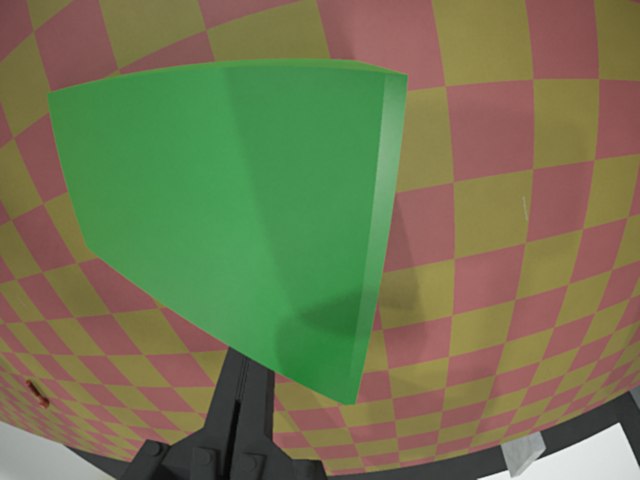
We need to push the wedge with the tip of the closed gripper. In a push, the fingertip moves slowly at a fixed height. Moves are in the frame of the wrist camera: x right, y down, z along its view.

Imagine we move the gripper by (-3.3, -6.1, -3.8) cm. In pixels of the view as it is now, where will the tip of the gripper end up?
(107, 177)

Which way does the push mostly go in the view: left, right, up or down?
up

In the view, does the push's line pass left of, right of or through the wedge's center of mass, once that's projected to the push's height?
Left of it

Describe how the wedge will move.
It slides, and turns clockwise by about 40° (seen from above).

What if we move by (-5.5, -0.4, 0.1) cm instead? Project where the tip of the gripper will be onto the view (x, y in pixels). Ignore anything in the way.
(126, 338)

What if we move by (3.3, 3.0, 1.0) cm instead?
(341, 418)
